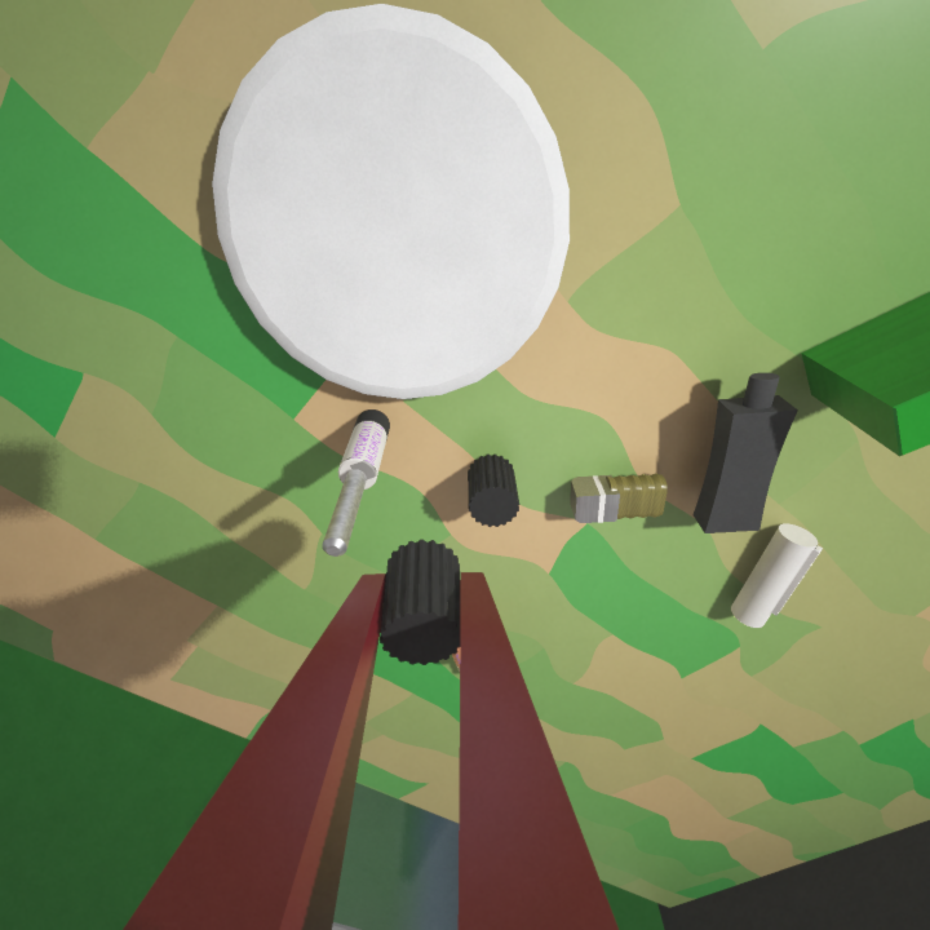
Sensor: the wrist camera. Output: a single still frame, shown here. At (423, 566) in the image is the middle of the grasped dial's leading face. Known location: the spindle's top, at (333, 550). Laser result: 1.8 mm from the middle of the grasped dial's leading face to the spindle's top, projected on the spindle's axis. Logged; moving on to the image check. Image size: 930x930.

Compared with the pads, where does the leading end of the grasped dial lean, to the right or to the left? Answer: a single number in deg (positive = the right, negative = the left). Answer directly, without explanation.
-3
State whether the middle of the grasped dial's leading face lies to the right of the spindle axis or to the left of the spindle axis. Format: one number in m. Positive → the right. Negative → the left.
+0.0249
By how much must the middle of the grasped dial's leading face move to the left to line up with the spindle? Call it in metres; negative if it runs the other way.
+0.0249
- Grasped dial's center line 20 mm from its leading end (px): (422, 626)
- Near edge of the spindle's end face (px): (334, 545)
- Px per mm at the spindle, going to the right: 3.7
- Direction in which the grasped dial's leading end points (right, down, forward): [-0.06, -0.56, 0.83]
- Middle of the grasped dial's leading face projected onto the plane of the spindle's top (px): (423, 561)
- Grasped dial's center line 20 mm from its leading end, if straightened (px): (418, 624)
